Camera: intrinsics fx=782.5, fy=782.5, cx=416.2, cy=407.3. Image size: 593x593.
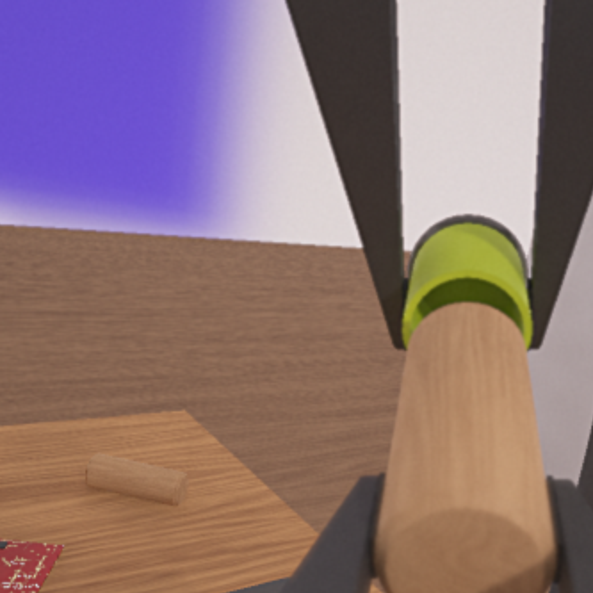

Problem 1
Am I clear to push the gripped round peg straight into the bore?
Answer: Yes. It's lined up and straight, so guide it straight in.
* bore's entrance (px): (466, 331)
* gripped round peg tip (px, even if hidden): (466, 355)
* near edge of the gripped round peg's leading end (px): (467, 307)
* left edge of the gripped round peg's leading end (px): (416, 354)
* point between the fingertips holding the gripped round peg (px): (465, 493)
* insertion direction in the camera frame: [0.06, -0.49, 0.87]
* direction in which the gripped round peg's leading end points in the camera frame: [0.06, -0.49, 0.87]
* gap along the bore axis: 11.4 mm
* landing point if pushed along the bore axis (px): (466, 331)
